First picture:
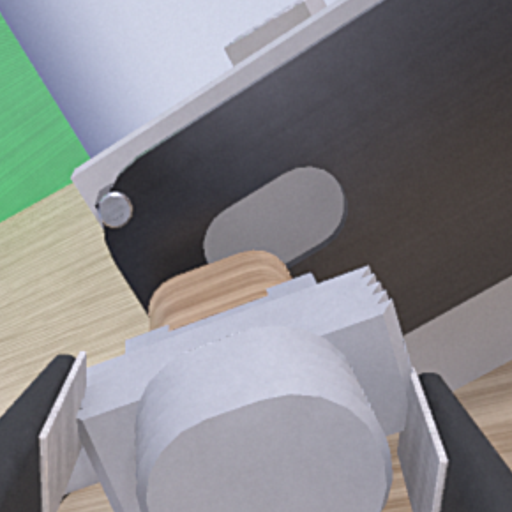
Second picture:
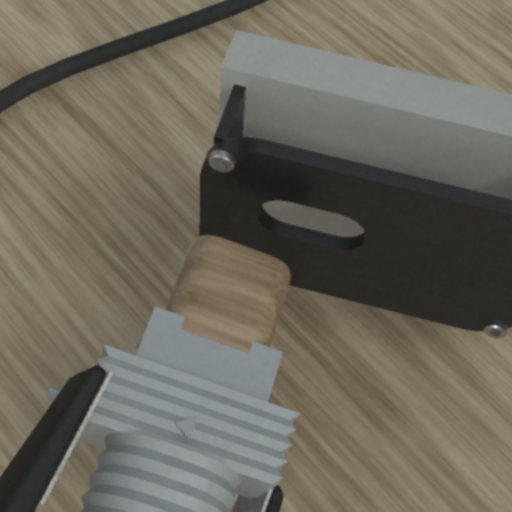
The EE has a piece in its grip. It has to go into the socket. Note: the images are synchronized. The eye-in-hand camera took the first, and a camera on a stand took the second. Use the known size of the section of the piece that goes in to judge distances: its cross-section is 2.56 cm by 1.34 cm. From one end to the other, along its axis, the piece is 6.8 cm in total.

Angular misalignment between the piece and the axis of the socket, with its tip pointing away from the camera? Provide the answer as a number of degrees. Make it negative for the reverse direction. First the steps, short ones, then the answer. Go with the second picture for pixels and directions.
Tip at (241, 257)
50 mm back along its center line: (172, 462)
If it were straight, that would be at (176, 457)
The difference has a component of 6.6 px further from the camera
At about 1.65 px/mm, that's 6.6 / 1.65 = 4.0 mm
Its rear end leans asin(4.0 / 50) = 5° that way, so its tip points nearer to the camera
Answer: -5

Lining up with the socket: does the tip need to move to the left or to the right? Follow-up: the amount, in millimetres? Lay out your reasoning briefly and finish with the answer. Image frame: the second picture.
Tip at (241, 257), socket at (311, 225)
Gap along the axis ≈ 11.9 mm
Pushed straight in, it lands at (254, 218)
Its miss has a component of 56.1 px to the left
Scale that way ≈ 4.03 px/mm
Offset = 56.1 / 4.03 = 13.9 mm
Answer: right, 13.9 mm

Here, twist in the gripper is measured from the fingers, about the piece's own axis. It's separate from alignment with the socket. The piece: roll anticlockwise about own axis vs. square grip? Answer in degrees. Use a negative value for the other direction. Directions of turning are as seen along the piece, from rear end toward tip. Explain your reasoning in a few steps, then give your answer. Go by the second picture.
Across its tip, its midline runs from (194, 240) to (288, 274)
Square in the fingers, that would run from (201, 234) to (280, 280)
So it's rolled about 21° anticlockwise
Answer: 21

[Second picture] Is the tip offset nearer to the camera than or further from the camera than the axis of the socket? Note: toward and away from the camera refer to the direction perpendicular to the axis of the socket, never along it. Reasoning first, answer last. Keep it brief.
The second picture: tip at (241, 257), socket at (311, 225)
The first picture: tip at (219, 297), socket at (275, 228)
Let g be the gap along the axis, d the offset away from the second picture's camera, and s the offset to the right in the second picture
s ≈ -13.9 mm
In the second picture it looks 11.8 mm out along the axis: 0.83 g + 0.55 d + 0.02 s = 11.8
In the first picture it looks 5.4 mm out along the axis: 0.22 g + 0.97 d + 0.08 s = 5.4
Solving: g = 11.9 mm, d = 4.0 mm
Answer: further

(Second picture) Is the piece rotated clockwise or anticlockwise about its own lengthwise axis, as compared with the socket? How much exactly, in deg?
clockwise, 11°

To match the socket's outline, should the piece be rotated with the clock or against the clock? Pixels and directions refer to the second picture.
against
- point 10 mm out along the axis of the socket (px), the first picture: (281, 239)
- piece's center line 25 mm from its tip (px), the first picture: (232, 351)
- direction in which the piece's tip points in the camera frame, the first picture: [0.00, -0.46, 0.89]
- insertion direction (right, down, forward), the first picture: [0.02, -0.39, 0.92]
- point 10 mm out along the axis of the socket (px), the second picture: (301, 259)
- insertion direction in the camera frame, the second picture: [0.22, -0.73, 0.64]
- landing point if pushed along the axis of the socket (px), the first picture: (215, 281)

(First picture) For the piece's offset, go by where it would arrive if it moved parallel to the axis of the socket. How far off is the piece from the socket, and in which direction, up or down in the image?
9.8 mm down

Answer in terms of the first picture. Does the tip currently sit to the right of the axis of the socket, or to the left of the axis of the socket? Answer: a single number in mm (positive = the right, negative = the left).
-10.6
